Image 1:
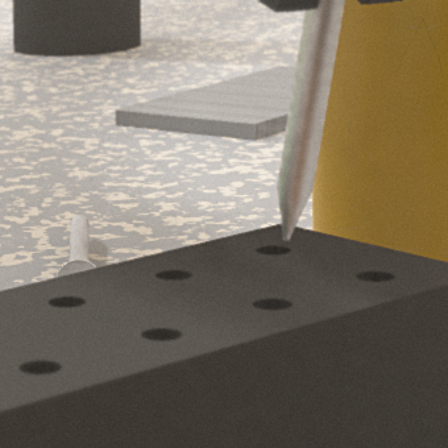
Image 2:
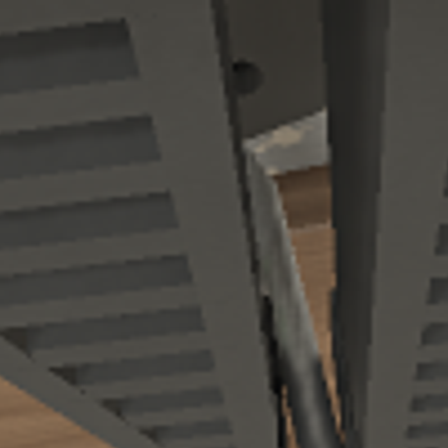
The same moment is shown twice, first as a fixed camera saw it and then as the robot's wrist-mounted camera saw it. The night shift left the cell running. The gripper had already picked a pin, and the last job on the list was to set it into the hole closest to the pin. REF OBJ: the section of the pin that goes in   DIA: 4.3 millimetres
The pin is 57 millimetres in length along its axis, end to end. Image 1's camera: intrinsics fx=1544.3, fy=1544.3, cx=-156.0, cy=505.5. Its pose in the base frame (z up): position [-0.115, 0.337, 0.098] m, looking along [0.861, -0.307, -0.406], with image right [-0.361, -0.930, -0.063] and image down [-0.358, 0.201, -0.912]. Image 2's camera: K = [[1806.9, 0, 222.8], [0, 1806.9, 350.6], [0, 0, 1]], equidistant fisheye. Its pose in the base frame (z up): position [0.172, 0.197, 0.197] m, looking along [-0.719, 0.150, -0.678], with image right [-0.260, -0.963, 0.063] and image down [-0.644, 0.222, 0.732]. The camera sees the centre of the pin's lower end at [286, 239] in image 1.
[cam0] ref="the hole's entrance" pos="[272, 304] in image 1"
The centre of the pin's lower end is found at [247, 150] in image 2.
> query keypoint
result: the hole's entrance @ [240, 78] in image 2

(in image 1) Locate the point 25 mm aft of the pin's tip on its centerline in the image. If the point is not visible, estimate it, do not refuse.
[320, 33]
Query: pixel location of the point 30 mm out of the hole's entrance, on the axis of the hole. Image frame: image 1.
[285, 65]
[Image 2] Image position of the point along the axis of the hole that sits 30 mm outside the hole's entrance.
[261, 263]
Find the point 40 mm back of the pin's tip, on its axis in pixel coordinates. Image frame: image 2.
[316, 434]
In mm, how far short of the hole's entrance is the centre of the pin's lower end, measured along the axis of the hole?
9.2 mm
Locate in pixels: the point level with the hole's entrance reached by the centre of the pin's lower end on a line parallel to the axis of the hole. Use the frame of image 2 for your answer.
[241, 98]
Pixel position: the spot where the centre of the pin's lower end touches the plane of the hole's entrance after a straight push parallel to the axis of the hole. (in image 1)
[282, 310]
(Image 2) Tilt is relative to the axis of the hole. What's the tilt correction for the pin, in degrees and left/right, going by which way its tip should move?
5° right
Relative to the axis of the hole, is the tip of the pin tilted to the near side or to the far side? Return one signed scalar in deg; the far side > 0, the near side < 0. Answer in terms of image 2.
-3
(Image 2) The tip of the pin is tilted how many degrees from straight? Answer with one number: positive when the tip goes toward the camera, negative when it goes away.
+3°
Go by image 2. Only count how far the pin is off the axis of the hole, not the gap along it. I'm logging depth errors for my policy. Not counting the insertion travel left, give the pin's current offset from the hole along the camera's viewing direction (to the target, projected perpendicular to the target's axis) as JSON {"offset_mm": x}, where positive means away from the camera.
{"offset_mm": 2.9}
